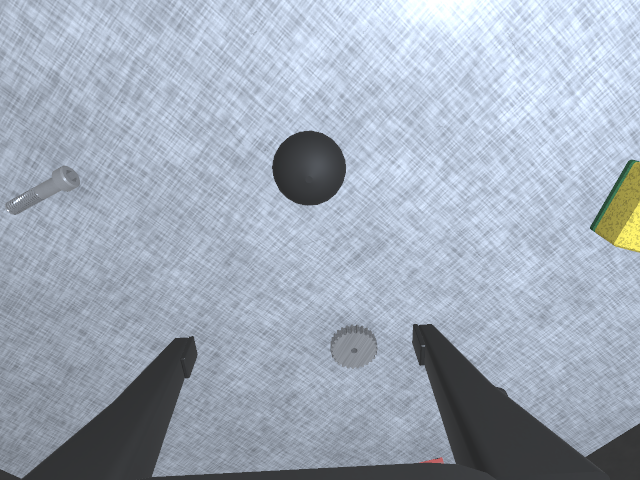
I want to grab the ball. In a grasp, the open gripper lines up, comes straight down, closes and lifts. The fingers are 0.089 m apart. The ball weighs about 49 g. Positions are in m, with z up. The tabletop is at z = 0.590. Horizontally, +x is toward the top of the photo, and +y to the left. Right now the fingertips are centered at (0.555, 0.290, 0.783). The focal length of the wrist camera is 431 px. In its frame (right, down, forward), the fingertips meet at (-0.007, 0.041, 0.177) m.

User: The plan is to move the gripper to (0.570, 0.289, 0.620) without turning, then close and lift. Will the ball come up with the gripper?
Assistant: Yes

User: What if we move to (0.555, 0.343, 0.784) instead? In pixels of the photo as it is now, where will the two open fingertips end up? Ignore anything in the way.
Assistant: (64, 348) and (282, 336)

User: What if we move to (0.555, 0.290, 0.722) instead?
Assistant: (223, 271) and (388, 262)

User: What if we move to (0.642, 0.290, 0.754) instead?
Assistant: (186, 117) and (416, 103)

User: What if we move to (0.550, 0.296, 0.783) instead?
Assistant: (183, 355) and (396, 344)

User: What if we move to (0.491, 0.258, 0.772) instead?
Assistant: (282, 432) and (459, 423)

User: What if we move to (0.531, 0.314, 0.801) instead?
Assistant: (130, 422) and (354, 410)

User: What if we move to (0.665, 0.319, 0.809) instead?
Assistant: (0, 60) and (359, 39)

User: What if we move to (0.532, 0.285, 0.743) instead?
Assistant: (229, 331) and (400, 321)
